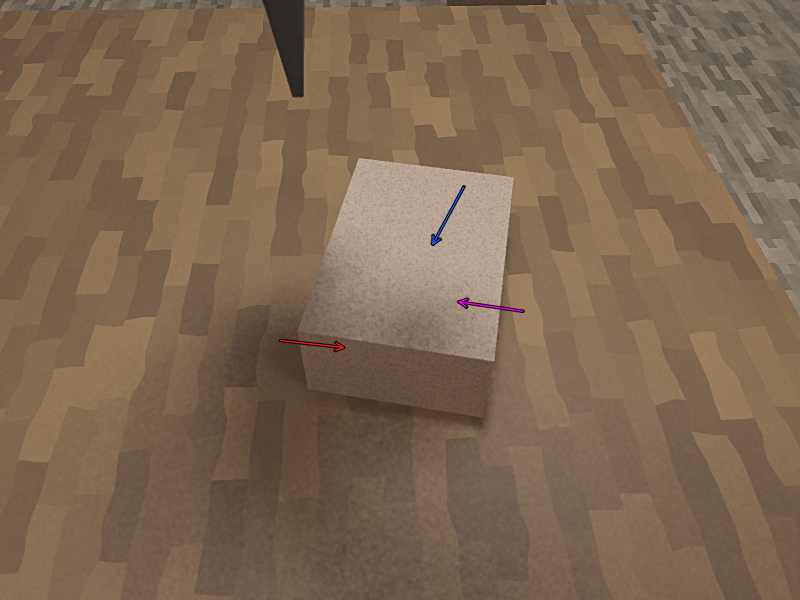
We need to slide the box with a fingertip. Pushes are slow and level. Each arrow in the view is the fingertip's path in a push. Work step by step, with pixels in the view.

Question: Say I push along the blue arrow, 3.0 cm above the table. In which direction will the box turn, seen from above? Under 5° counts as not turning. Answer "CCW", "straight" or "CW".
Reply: Center of mass: (415, 277)
Path: (463, 186) to (432, 244)
The line of the push goes through the center of mass.
That leaves almost no lever to turn it.
Answer: straight
